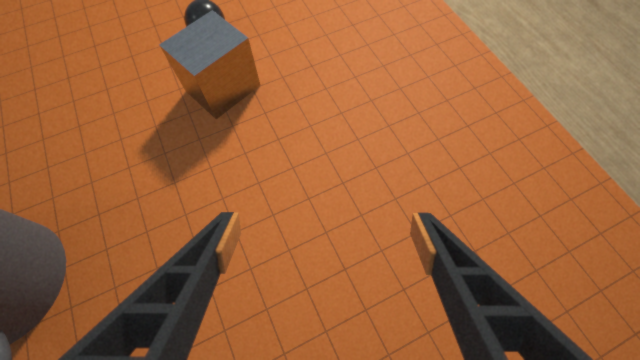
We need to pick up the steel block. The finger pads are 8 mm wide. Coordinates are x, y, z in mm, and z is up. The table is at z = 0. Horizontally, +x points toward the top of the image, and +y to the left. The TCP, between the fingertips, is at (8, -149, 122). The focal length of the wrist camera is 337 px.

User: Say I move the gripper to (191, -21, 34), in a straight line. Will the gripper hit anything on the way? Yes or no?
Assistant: Yes
